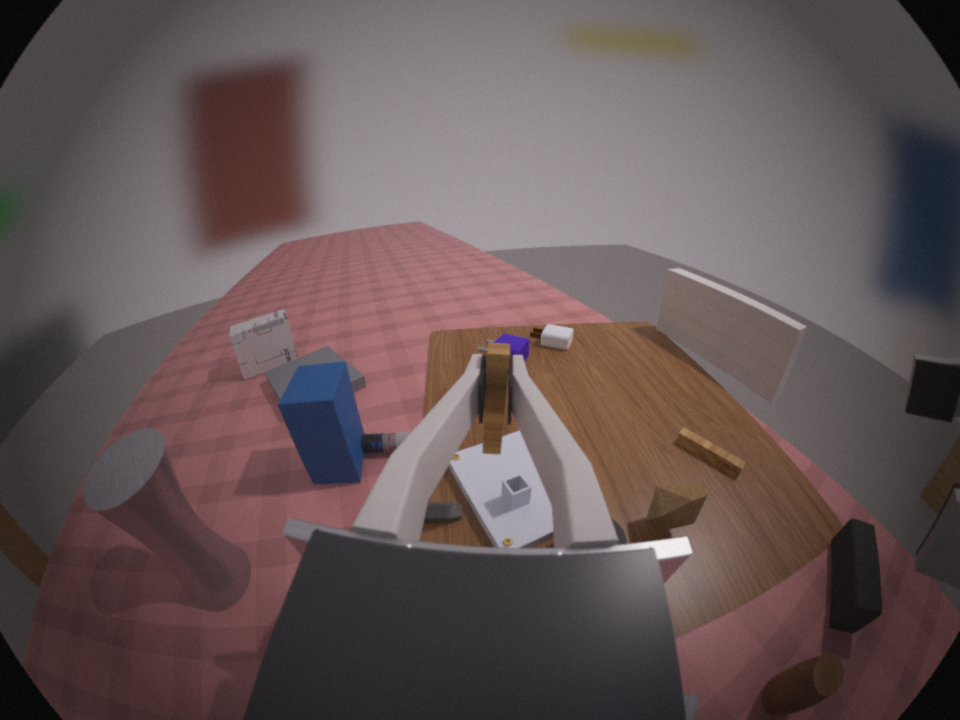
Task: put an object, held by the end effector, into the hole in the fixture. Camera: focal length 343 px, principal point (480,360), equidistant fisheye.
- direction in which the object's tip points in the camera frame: [-0.03, 0.86, 0.52]
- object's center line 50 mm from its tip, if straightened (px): (491,366)
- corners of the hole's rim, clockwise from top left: (505,481), (520,475), (528,486), (513,492)
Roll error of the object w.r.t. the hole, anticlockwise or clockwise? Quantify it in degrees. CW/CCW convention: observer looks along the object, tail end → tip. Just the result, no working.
clockwise, 29°
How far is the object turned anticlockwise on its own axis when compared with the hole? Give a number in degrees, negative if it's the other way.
-29
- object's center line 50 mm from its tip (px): (497,367)
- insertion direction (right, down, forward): [0.02, 0.87, 0.50]
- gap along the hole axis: 24.0 mm
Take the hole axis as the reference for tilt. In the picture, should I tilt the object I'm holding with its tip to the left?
No
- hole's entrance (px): (516,483)
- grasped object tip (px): (491,447)
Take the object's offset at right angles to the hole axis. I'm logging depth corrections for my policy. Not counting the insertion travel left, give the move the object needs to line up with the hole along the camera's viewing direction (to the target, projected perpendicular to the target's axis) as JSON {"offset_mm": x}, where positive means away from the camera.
{"offset_mm": -4.3}
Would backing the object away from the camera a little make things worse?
Yes
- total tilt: 3°
